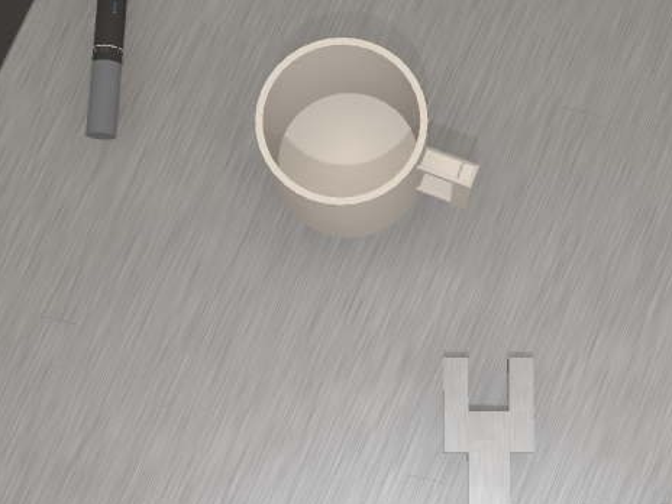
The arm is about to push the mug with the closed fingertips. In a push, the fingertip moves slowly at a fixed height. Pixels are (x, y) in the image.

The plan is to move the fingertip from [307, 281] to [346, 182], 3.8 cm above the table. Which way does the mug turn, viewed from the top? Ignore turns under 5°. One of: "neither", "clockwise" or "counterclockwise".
neither
